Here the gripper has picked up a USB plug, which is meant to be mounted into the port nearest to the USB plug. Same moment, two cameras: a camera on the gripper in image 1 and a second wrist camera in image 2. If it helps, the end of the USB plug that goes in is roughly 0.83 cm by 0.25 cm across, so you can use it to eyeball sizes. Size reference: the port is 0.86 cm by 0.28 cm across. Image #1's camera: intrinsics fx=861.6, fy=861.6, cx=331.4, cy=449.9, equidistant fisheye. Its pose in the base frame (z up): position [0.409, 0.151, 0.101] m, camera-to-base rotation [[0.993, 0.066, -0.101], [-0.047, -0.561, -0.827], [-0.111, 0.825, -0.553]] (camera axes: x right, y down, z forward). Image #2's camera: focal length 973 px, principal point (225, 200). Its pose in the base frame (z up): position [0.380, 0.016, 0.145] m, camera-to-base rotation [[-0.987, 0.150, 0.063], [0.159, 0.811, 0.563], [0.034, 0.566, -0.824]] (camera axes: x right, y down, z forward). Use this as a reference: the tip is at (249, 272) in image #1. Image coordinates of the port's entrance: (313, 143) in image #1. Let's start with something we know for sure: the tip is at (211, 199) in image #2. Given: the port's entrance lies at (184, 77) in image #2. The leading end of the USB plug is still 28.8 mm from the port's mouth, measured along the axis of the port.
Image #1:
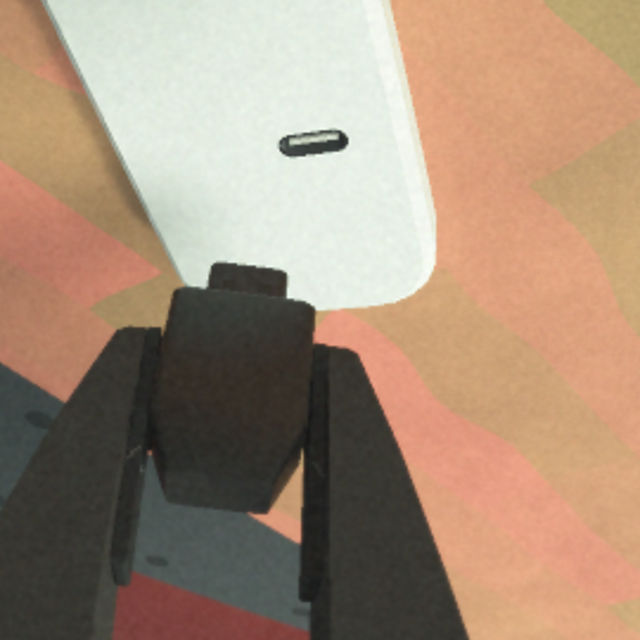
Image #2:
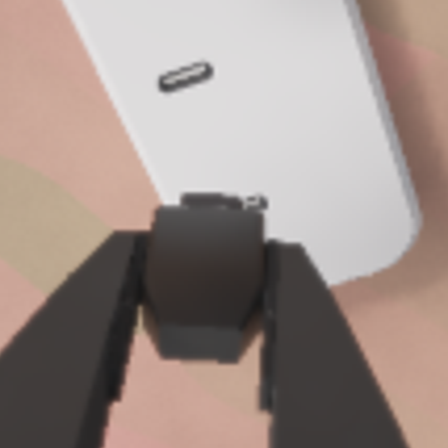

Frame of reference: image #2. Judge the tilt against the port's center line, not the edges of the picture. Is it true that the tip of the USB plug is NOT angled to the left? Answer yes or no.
yes
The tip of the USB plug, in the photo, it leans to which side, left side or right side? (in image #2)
right
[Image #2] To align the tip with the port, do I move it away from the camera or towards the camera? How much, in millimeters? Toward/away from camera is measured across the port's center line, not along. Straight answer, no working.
3.4 mm towards
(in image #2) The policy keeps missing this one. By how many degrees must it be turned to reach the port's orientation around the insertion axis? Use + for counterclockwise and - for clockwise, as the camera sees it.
22°
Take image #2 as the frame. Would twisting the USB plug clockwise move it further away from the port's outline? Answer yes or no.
Yes
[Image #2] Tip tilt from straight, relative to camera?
2° toward the camera.
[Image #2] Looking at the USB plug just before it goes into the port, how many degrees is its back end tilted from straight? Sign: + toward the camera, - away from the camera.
-2°
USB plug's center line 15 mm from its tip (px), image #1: (233, 381)
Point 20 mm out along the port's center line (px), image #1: (291, 244)
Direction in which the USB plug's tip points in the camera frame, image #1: [0.04, -0.82, 0.57]
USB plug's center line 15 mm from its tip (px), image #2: (205, 272)
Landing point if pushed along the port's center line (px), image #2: (207, 96)
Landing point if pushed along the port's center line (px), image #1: (289, 119)
